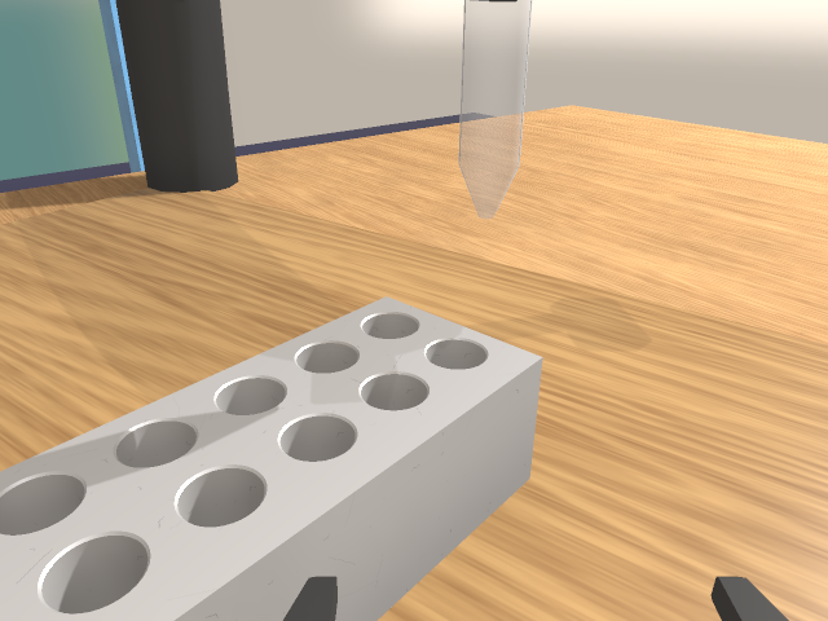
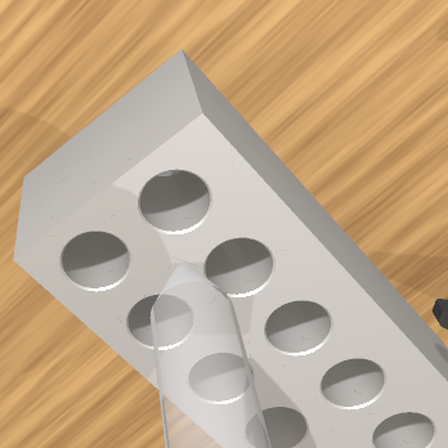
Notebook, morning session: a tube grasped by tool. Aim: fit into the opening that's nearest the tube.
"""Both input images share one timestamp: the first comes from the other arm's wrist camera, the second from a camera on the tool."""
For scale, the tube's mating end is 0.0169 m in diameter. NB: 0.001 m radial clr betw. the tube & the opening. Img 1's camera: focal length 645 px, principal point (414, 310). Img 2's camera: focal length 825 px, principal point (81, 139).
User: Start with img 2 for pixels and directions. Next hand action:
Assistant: Shift the tube 1.2 mm to the right and 8.3 mm away from the viewer. Then slide it straight in.
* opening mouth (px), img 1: (456, 352)
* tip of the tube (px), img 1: (486, 216)
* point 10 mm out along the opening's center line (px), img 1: (457, 324)
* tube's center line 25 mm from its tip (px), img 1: (490, 128)
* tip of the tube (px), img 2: (183, 272)
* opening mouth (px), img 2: (175, 202)
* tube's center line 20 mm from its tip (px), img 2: (195, 332)
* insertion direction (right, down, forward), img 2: [0.00, -0.44, 0.90]
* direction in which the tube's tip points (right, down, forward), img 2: [0.00, -0.44, 0.90]
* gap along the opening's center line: 43.1 mm
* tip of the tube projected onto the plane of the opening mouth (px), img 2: (165, 176)
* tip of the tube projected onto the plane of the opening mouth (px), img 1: (478, 346)
